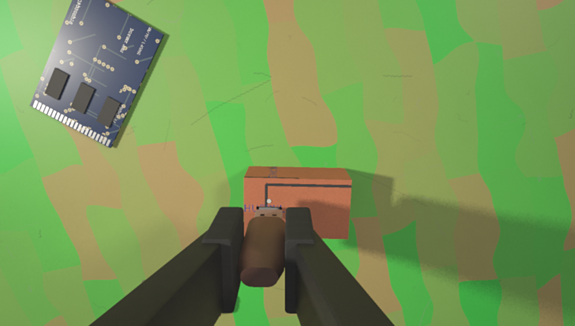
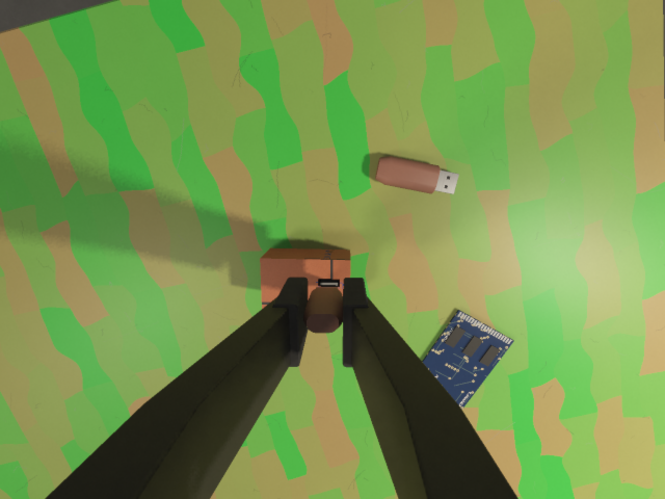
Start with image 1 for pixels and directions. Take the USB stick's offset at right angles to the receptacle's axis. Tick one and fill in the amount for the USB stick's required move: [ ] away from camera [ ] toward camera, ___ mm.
Away from camera, 1.8 mm
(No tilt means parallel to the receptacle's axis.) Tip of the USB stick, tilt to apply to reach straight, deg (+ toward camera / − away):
-6°
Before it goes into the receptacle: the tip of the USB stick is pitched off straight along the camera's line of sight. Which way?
Toward the lens
